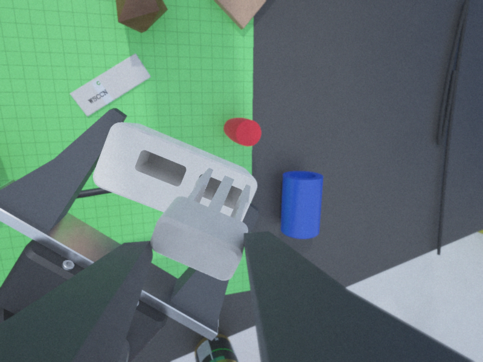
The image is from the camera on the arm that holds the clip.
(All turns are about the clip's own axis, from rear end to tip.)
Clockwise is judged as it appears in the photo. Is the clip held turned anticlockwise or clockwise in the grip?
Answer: Clockwise
